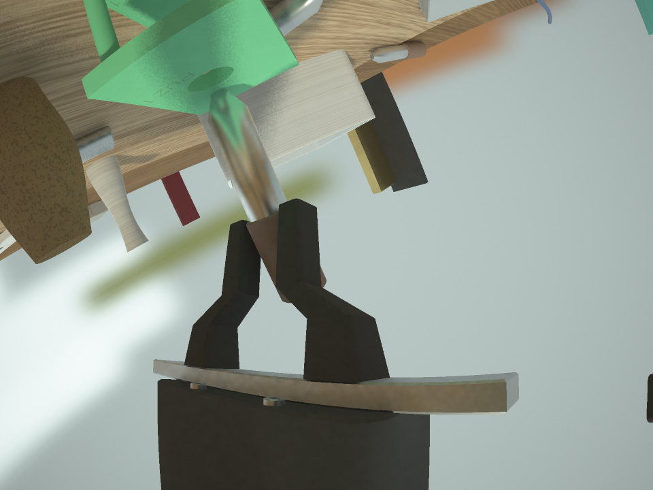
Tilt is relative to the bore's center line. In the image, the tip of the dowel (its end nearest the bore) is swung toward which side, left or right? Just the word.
right
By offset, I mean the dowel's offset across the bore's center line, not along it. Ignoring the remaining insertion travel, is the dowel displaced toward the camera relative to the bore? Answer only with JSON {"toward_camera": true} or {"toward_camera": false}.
{"toward_camera": false}
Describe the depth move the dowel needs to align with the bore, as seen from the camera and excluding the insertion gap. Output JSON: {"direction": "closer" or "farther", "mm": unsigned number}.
{"direction": "closer", "mm": 13.3}
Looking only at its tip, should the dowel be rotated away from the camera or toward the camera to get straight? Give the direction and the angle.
Away from the camera, 2°
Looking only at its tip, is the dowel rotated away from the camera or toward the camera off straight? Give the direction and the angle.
Toward the camera, 2°
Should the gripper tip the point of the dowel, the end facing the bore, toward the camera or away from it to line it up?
Away from it
